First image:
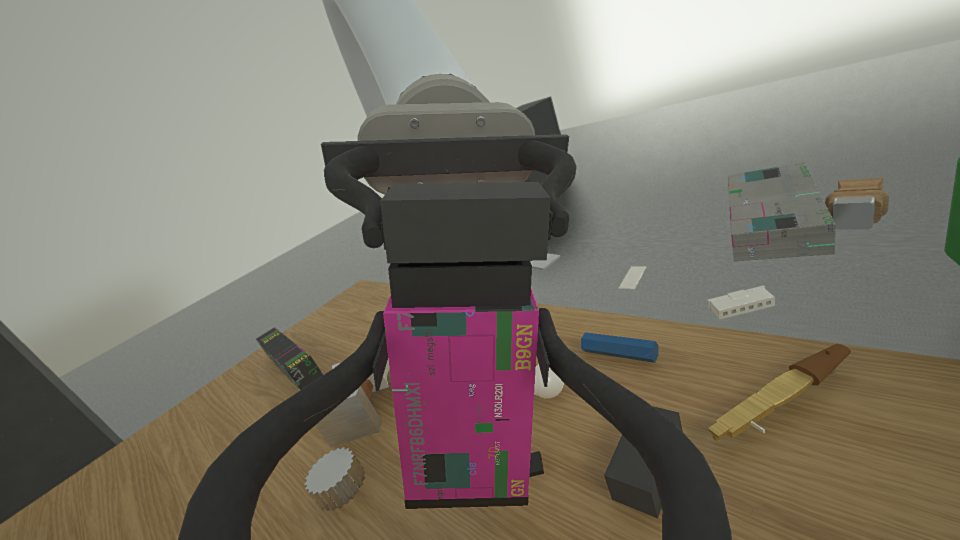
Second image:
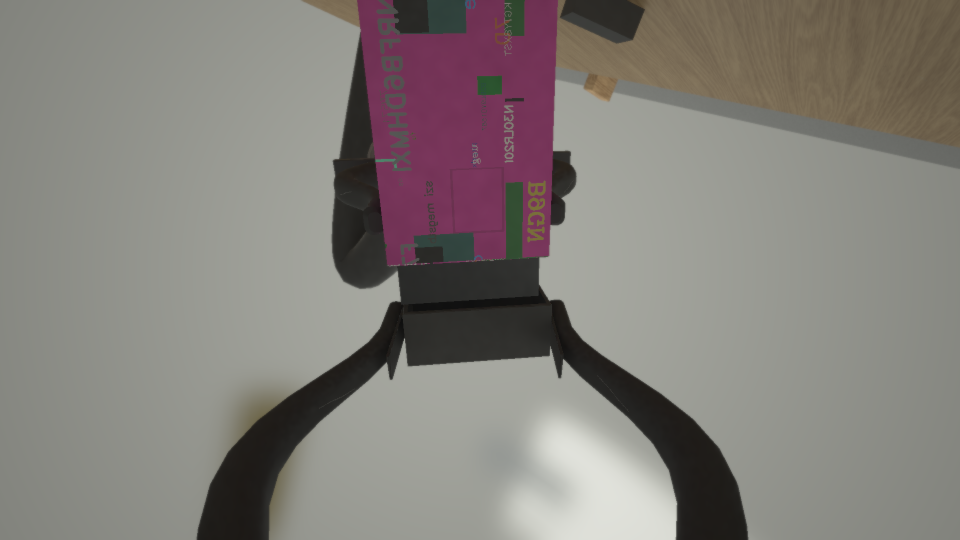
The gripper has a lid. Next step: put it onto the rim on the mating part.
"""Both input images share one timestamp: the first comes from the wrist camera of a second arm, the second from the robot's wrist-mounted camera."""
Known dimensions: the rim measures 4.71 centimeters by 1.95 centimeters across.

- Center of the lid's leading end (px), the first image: (467, 249)
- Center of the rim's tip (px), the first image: (460, 256)
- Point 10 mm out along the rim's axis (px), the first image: (460, 229)
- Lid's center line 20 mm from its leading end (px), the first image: (466, 192)
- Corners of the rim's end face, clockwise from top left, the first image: (397, 247), (524, 245), (532, 266), (388, 268)
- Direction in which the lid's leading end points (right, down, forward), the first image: [0.01, 0.92, 0.40]
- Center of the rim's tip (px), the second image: (468, 289)
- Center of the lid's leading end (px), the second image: (475, 295)
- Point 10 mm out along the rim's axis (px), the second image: (469, 313)
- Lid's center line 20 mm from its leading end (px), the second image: (476, 342)
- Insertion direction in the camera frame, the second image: [-0.03, -0.94, -0.35]
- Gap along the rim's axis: 2.6 mm
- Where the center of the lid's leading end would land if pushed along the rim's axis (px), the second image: (475, 288)
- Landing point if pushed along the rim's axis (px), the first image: (467, 256)
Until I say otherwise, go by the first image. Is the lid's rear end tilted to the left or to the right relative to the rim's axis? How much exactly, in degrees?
0°
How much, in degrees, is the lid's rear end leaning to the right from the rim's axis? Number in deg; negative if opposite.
0
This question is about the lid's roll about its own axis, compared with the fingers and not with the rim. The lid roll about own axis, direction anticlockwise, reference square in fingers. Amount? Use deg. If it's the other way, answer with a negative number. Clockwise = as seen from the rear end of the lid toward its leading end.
-6
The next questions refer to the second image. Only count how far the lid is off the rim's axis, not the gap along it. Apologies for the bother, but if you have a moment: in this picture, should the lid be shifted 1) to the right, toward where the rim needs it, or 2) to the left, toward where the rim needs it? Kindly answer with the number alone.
2
